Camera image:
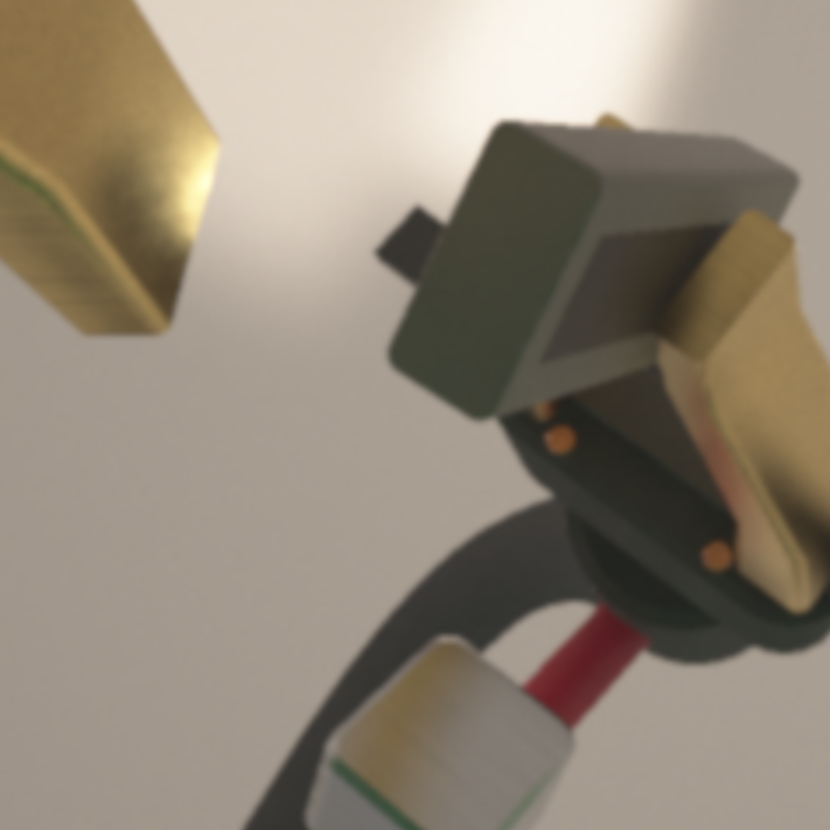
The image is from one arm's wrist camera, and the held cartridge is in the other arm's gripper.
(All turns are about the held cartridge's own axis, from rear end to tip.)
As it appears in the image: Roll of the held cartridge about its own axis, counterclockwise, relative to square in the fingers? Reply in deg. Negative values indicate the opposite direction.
+5
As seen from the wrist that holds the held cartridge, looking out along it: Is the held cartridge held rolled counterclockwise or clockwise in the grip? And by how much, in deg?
Clockwise, 5 degrees
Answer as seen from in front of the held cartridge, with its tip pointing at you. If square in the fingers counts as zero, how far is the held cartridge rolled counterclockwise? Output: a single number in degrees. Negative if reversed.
+5
